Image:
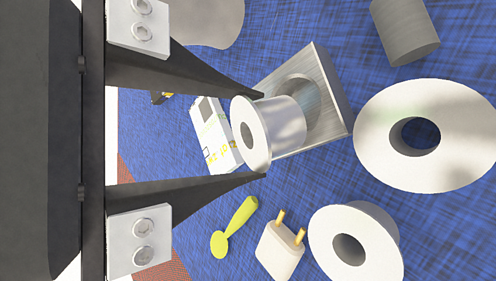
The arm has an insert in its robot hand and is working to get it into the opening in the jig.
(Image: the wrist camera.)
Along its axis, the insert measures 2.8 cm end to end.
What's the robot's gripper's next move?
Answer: Tilt the insert's tail end 16° up in the image and 19° closer to the camera, pivoting on its leading end. Move the insert 10 mm up in the image and 2 mm farther from the camera. Then push it straight in.

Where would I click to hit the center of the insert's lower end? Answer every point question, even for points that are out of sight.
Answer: [287, 122]

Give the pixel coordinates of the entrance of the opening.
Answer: [292, 106]

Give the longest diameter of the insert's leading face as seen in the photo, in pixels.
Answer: 55

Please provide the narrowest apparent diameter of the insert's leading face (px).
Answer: 31

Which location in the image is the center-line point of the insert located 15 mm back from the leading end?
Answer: [266, 129]

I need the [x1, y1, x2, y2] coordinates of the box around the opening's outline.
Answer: [270, 77, 319, 134]

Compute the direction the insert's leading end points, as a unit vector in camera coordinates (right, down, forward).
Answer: [0.88, -0.30, 0.38]

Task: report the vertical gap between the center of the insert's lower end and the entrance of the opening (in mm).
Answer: 7

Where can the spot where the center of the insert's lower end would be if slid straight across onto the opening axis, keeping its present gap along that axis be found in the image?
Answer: [286, 105]

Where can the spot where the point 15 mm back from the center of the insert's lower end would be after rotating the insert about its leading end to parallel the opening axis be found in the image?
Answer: [272, 122]
